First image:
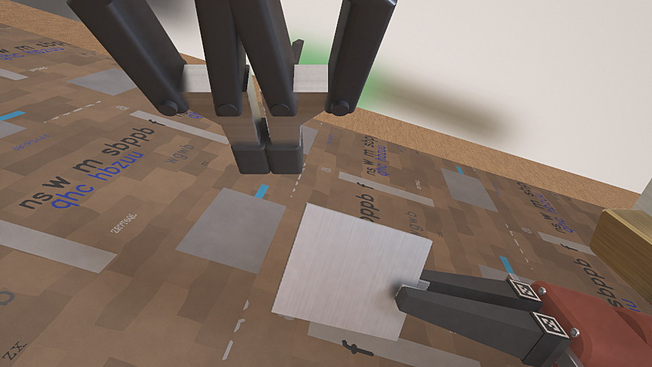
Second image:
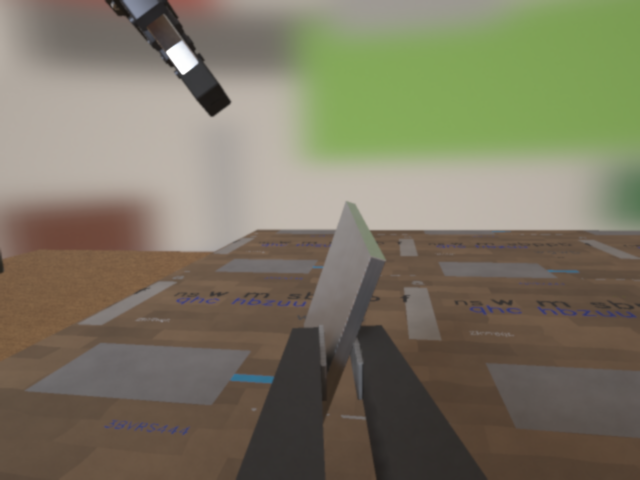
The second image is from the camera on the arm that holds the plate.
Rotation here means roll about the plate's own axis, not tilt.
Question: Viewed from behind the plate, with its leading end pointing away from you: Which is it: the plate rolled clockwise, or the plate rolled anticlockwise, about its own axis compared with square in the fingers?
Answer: Clockwise
